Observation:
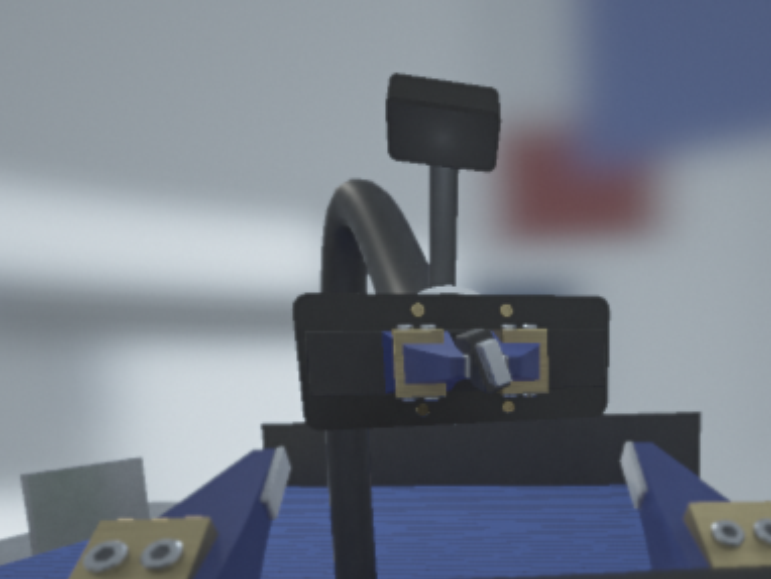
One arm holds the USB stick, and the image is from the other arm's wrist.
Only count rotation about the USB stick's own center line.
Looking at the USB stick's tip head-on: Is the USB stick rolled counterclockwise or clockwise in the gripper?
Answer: counterclockwise
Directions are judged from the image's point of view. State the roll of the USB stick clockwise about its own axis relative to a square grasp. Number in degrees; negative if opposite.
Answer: -20
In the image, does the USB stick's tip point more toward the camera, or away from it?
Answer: toward
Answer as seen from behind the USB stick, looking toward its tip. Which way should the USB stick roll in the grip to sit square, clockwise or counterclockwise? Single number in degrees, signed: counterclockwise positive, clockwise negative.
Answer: 20
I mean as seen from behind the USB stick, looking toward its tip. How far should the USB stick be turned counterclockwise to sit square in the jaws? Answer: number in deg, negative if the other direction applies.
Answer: 20
